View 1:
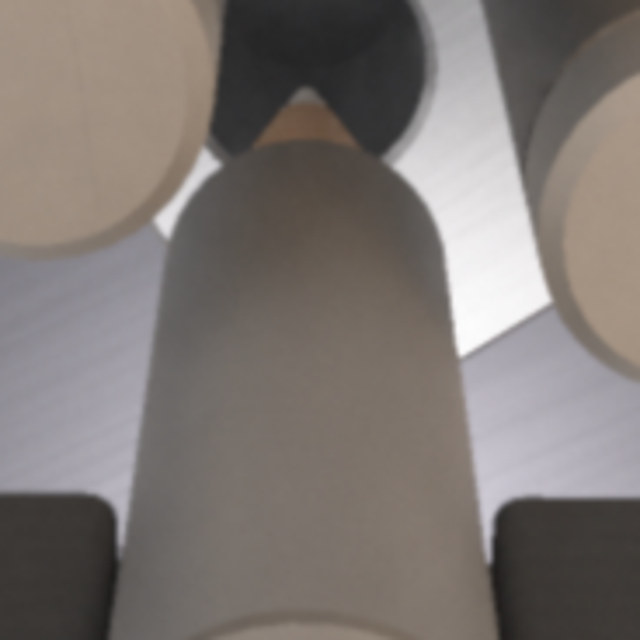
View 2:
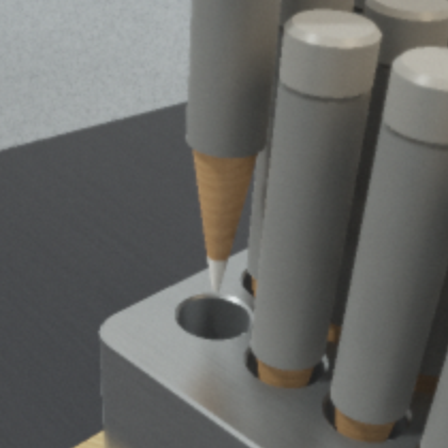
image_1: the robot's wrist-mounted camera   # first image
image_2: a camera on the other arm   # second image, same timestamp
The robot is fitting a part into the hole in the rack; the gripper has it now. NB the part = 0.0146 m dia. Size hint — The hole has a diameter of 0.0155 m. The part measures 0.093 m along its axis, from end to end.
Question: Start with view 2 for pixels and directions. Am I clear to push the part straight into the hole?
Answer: Yes. It's lined up and straight, so push it straight in.
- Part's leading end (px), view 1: (306, 99)
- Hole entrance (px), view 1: (307, 70)
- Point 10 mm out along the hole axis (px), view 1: (306, 115)
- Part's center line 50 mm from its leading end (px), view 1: (304, 412)
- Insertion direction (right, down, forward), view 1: [0.01, -0.50, 0.86]
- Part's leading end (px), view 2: (215, 289)
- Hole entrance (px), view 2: (214, 315)
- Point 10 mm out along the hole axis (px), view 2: (217, 275)
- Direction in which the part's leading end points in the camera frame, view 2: [-0.06, 0.75, 0.66]
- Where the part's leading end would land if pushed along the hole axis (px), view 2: (214, 315)
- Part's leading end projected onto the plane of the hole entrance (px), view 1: (306, 71)
